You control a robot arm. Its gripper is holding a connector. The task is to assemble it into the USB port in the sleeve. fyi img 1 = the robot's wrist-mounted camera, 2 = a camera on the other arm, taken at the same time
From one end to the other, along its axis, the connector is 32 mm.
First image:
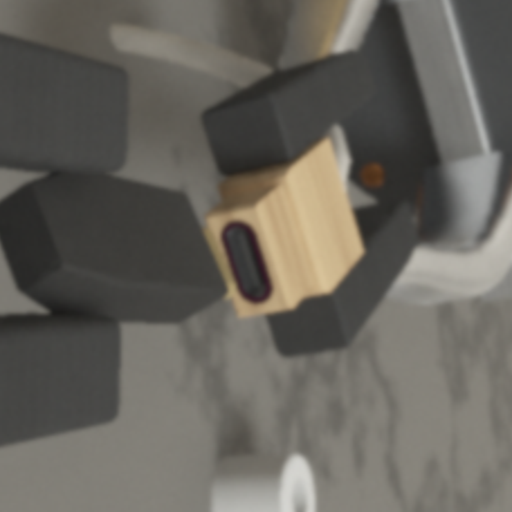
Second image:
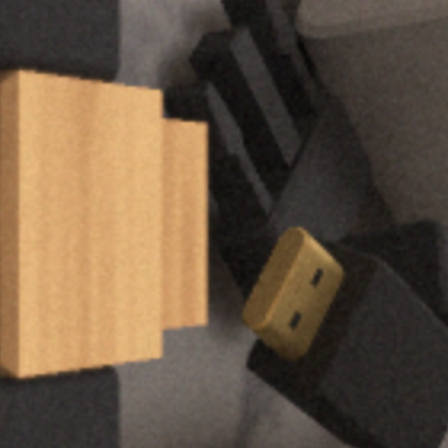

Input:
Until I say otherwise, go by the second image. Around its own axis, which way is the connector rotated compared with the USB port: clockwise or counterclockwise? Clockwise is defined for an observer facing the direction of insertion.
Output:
Counterclockwise
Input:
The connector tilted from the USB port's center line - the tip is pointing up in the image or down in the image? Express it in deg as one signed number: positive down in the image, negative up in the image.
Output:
-23.9
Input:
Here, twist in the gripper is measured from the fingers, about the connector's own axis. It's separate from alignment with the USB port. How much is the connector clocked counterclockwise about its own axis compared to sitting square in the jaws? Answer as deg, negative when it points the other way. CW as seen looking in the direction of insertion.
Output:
30.0
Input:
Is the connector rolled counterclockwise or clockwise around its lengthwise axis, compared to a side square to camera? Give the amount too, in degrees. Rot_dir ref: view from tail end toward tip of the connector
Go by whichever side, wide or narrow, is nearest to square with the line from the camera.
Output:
Clockwise, 18.3 deg
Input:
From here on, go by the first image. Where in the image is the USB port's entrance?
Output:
(246, 262)
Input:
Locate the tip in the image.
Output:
(215, 263)
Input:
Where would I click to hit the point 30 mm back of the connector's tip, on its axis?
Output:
(41, 239)
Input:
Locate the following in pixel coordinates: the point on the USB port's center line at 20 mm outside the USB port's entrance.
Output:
(174, 329)
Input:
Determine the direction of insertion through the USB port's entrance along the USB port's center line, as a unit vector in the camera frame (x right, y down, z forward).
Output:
[0.38, -0.33, 0.87]
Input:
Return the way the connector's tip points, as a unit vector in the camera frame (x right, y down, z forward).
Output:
[0.47, 0.08, 0.88]
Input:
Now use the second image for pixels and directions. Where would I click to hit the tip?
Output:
(273, 276)
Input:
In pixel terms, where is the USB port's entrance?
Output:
(161, 224)
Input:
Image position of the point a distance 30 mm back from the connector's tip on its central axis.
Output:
(417, 407)
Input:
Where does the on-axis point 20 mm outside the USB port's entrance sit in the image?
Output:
(293, 224)
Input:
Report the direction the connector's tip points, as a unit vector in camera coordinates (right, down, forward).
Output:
[-0.42, -0.40, -0.81]
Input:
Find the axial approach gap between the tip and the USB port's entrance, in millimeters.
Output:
12 mm
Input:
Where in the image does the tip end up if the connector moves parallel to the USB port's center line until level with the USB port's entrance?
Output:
(193, 281)
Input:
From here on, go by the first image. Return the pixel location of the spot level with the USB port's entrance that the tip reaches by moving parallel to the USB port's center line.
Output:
(255, 228)
